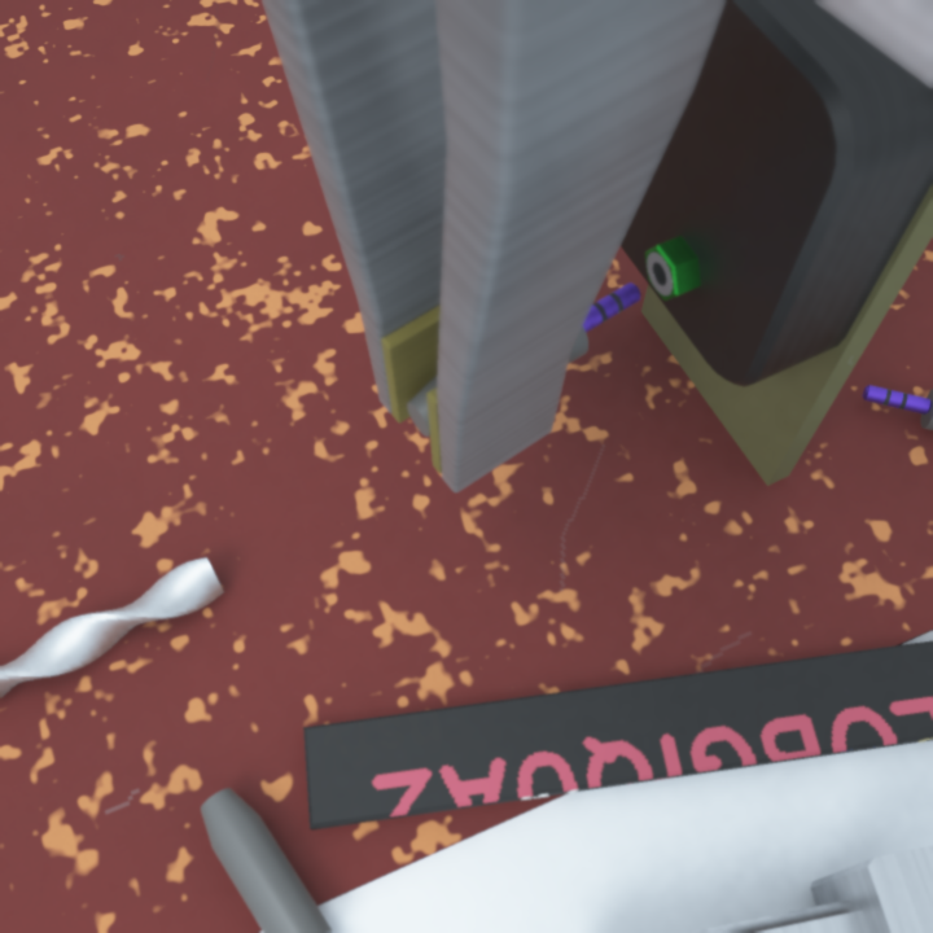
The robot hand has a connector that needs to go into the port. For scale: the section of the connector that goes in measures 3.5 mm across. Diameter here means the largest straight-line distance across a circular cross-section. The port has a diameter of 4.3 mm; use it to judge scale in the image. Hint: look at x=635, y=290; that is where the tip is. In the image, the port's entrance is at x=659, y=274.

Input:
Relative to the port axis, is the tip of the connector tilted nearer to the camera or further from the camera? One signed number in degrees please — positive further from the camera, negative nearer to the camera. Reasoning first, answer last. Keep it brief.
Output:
If it were straight, the connector would be seen about 65° from end-on
It's seen about 61° from end-on
Its tail end leans 65 - 61 = 4° nearer to the camera, so its tip points further from the camera
Final answer: 4
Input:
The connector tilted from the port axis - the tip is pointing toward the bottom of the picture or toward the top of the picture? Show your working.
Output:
Tip at x=635, y=290
30 mm back along its center line: x=491, y=376
If it were straight, that would be at x=477, y=356
The difference has a component of 23.6 px toward the bottom of the picture
At about 6.22 px/mm, that's 23.6 / 6.22 = 3.8 mm
Its tail end leans asin(3.8 / 30) = 7° that way, so its tip points toward the top of the picture
Final answer: up
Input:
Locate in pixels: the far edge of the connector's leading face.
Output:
x=632, y=292
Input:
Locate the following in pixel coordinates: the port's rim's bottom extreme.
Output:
x=664, y=285
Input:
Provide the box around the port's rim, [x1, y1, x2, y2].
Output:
[652, 262, 666, 285]
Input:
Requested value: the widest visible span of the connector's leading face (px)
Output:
14
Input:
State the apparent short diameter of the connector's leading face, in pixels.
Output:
7
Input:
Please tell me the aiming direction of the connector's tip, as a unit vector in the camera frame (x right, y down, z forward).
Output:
[0.82, -0.51, 0.28]
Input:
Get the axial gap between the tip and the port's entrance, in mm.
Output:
4.8
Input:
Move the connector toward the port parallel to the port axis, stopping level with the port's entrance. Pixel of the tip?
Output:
x=660, y=280
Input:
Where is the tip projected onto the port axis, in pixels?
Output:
x=635, y=284
